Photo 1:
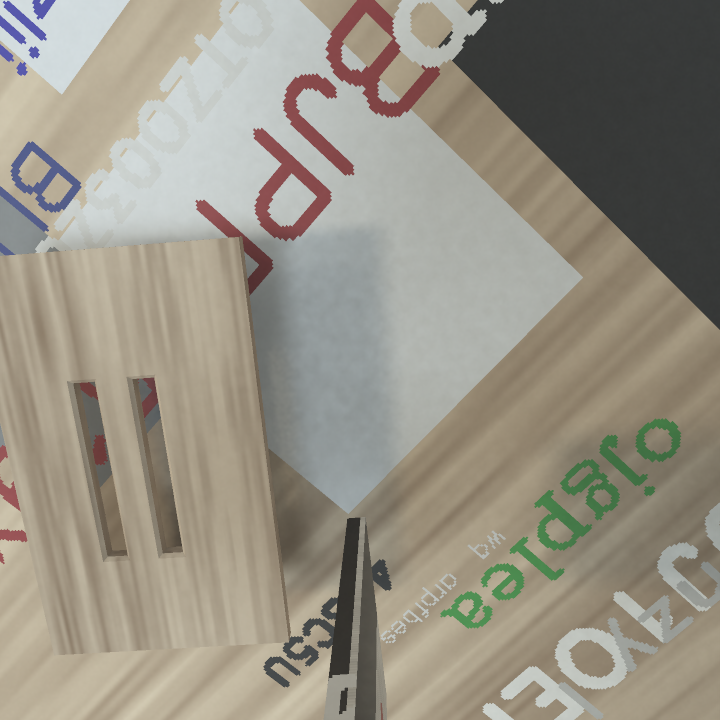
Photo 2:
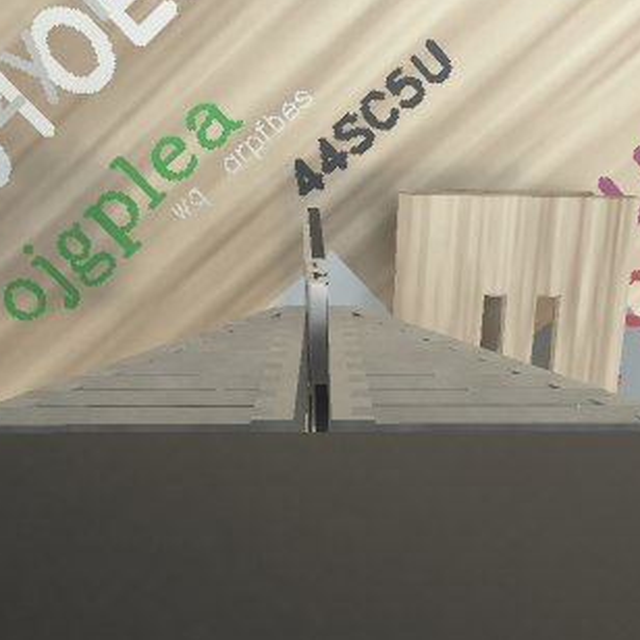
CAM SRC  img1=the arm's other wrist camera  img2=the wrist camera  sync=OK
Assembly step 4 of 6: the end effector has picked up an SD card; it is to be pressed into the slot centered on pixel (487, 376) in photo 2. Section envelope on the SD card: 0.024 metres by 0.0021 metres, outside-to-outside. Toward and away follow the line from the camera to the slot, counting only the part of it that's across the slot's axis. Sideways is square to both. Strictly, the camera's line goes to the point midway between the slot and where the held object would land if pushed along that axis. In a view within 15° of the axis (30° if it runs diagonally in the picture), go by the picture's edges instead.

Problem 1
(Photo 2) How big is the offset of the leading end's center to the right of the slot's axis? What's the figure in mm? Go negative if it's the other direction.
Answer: -21
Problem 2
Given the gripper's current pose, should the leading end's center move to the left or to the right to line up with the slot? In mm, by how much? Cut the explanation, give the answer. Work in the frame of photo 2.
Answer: right, 21 mm
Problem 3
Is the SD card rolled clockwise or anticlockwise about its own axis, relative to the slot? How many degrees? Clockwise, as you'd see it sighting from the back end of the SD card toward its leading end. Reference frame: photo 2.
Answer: anticlockwise, 2 degrees
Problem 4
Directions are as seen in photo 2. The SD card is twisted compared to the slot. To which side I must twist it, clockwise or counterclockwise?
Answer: Clockwise
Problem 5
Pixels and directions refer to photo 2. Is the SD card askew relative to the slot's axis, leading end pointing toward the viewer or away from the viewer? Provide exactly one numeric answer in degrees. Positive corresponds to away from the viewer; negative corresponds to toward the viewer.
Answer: -1
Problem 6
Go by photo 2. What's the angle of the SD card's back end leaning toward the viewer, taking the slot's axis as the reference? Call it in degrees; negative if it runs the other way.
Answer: -1
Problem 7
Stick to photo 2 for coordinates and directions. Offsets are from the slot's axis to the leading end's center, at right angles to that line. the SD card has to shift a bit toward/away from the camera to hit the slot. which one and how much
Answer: away, 22 mm
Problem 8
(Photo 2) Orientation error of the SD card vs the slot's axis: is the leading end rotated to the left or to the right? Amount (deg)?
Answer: left, 1 degree
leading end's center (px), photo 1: (367, 609)
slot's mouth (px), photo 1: (157, 470)
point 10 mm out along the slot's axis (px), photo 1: (123, 509)
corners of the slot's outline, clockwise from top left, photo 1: (130, 380), (152, 378), (182, 554), (161, 555)
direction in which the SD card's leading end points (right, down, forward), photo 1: [0.04, -0.21, 0.98]
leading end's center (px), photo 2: (311, 293)
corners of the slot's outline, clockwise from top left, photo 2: (484, 296), (504, 296), (490, 451), (472, 451)
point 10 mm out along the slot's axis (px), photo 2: (498, 403)
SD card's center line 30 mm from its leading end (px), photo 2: (318, 381)
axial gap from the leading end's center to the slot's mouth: 9 mm
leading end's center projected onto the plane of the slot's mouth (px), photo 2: (311, 273)
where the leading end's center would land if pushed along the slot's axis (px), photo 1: (368, 562)
